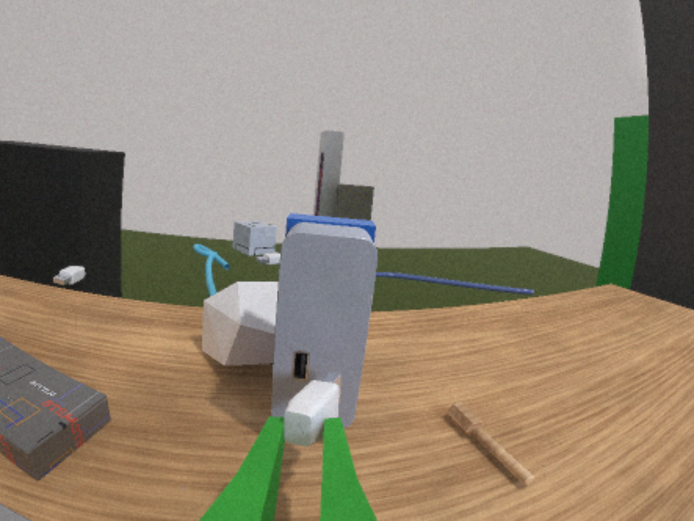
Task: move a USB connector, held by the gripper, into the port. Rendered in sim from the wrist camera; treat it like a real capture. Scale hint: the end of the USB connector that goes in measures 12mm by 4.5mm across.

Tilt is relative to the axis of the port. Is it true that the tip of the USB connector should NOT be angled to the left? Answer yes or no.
no
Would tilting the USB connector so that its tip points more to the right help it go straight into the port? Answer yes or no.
no
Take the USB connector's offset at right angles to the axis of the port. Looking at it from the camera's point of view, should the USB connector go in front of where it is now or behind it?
front
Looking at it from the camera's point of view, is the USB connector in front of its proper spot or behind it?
behind
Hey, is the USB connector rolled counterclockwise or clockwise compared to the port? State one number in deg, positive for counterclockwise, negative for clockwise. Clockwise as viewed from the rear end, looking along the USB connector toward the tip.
6.0
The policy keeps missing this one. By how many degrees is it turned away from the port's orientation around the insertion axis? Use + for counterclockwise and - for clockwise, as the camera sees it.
6.0°
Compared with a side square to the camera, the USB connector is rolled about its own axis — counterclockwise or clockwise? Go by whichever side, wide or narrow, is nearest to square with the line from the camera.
Counterclockwise
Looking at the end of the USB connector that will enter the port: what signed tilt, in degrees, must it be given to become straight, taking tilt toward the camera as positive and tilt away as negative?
10.0°
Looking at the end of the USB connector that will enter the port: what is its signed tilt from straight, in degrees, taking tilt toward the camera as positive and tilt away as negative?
-10.0°
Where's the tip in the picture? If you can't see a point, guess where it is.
(334, 387)
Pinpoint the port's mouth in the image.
(300, 365)
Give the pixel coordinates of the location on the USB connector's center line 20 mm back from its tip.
(316, 408)
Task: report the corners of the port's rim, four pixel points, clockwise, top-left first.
(295, 352), (307, 353), (305, 379), (293, 377)
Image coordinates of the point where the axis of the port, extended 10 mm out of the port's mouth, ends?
(298, 378)
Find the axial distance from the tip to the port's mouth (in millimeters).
11.8
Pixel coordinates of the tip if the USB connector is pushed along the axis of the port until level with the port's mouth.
(334, 371)
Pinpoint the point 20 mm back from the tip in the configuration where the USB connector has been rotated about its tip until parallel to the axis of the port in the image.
(335, 419)
